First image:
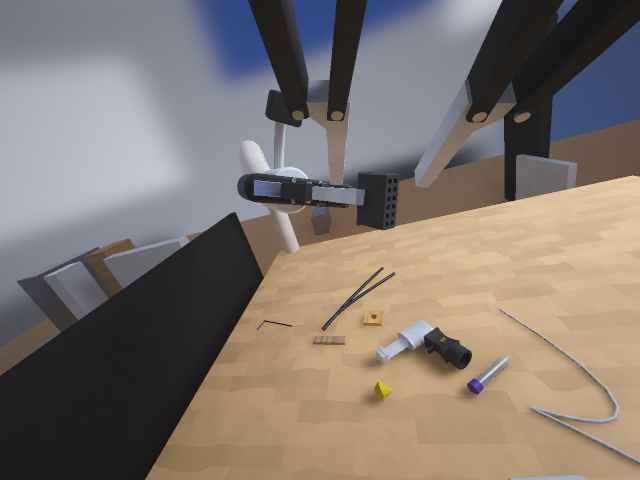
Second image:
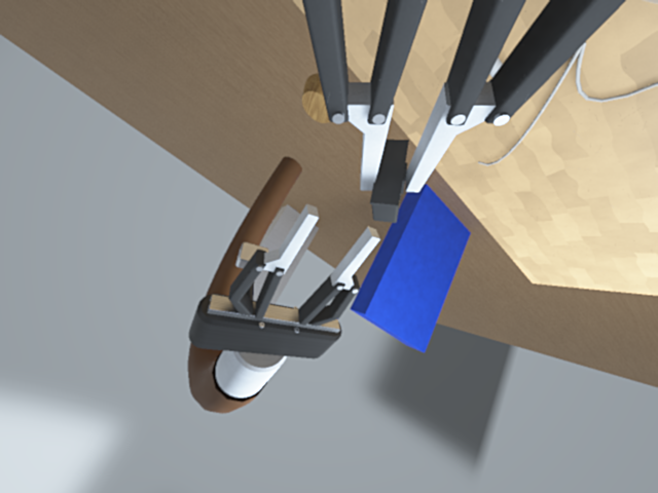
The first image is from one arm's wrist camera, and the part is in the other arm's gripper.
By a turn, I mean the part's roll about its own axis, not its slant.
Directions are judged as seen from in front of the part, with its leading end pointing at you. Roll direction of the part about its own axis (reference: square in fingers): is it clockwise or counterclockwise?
Counterclockwise

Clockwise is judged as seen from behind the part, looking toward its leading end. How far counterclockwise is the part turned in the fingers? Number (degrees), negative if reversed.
-9

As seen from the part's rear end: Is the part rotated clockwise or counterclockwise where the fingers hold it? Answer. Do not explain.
Clockwise
